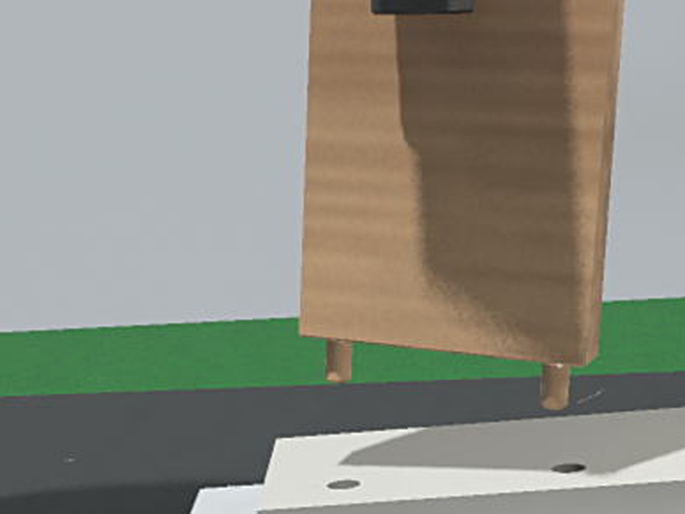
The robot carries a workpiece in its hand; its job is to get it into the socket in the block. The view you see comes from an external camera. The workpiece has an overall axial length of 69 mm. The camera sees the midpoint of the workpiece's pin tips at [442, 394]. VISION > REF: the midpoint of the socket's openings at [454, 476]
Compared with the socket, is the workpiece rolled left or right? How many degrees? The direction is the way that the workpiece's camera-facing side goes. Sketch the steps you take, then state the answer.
Across its bottom, its midline runs from [325, 380] to [566, 408]
Matched to the socket, that would run from [317, 388] to [569, 399]
So it's rolled about 18° left
Answer: 18° left
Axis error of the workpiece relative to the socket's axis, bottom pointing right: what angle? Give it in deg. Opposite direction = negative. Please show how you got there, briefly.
Bottom at [442, 394]
50 mm back along its center line: [460, 54]
If it were straight, that would be at [414, 57]
The difference has a component of 46.3 px right
At about 7.07 px/mm, that's 46.3 / 7.07 = 6.5 mm
Its tail end leans asin(6.5 / 50) = 7° that way, so its bottom points left
Answer: -7
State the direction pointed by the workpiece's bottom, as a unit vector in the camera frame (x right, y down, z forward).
[-0.02, 0.97, 0.22]
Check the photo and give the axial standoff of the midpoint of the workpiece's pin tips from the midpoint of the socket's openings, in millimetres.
12.3
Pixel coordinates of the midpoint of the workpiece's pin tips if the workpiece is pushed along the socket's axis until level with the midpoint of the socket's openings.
[448, 472]
